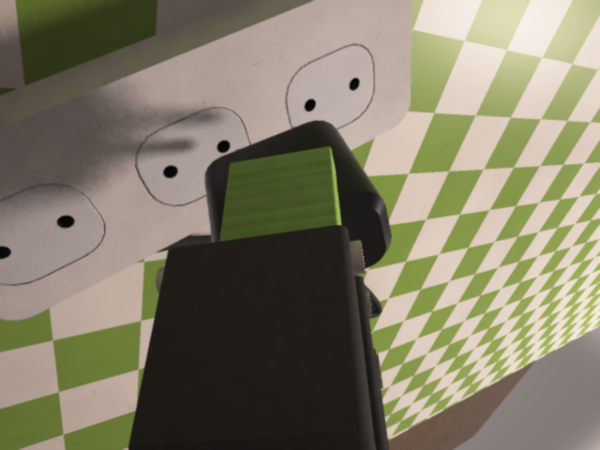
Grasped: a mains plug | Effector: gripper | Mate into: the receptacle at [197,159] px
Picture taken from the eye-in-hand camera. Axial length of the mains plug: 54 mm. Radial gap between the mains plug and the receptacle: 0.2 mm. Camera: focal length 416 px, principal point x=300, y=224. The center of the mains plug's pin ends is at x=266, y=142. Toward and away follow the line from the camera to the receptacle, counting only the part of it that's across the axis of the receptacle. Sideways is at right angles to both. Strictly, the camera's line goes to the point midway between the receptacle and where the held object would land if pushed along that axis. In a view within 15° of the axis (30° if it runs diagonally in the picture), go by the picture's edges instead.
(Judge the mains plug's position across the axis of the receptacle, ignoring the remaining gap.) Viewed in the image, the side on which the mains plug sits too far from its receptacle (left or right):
Right

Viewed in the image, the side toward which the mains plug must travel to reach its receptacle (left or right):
Left

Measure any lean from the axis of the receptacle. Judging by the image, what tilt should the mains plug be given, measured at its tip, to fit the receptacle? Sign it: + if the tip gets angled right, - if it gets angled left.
-14°

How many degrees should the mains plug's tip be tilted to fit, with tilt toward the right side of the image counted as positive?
-14°

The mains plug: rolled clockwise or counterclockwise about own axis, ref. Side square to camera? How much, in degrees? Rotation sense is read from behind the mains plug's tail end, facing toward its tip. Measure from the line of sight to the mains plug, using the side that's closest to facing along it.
counterclockwise, 2°

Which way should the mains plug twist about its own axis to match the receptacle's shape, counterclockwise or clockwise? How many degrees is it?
clockwise, 5°

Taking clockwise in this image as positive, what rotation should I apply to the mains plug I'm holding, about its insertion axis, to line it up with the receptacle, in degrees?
+5°
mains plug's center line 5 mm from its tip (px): x=269, y=150
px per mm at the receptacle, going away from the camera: 2.7
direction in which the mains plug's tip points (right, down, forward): [-0.24, -0.63, 0.74]
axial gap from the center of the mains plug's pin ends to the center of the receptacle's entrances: 10.7 mm
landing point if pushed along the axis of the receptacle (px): x=252, y=129
